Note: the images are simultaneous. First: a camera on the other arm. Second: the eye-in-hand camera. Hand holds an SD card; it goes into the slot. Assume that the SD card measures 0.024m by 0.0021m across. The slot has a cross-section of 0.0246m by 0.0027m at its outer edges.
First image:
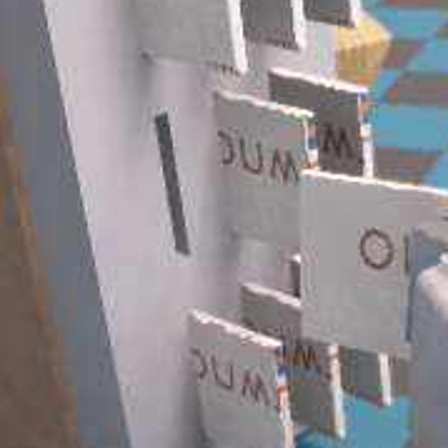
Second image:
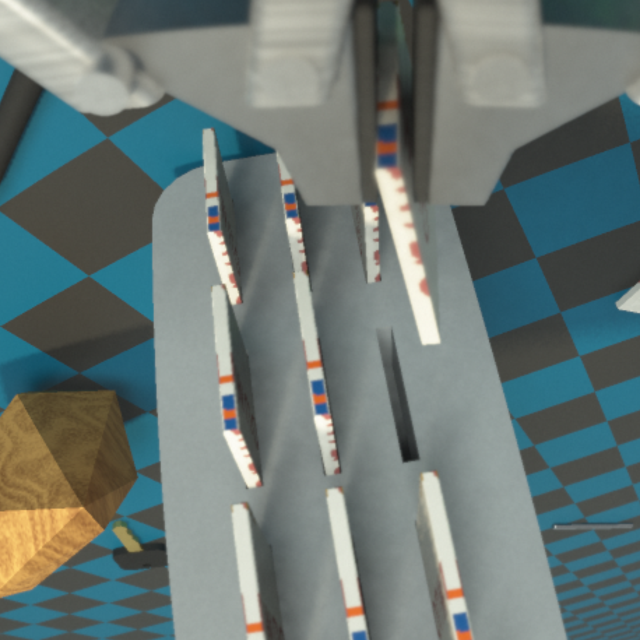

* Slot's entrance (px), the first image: [172, 189]
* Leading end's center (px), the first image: [303, 254]
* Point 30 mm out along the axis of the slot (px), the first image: [314, 234]
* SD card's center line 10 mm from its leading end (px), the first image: [363, 265]
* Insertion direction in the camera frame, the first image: [-0.78, -0.29, 0.56]
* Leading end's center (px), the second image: [429, 260]
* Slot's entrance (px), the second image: [396, 391]
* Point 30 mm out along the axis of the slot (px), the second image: [397, 279]
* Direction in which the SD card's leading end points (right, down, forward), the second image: [0.16, 0.36, 0.92]
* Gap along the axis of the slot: 31.6 mm
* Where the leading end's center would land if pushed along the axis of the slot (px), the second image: [421, 381]
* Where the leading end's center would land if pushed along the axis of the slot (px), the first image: [153, 204]
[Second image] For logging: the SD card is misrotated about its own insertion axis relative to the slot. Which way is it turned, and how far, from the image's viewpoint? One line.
clockwise 10 degrees
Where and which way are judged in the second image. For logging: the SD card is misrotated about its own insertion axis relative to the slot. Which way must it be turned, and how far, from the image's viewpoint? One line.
counterclockwise 10 degrees
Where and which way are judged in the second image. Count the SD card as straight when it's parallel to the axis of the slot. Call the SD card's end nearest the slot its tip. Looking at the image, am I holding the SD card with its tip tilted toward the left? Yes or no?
No
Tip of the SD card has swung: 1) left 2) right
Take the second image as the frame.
2
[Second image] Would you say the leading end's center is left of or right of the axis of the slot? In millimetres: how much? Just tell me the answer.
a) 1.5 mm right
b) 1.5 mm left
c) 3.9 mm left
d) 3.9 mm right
d
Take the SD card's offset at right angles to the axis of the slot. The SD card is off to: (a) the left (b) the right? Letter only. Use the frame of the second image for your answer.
b
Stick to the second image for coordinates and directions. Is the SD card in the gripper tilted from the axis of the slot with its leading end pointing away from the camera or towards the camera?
Away
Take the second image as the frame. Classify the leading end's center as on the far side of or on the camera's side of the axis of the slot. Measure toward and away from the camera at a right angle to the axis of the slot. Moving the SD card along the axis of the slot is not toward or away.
Far side
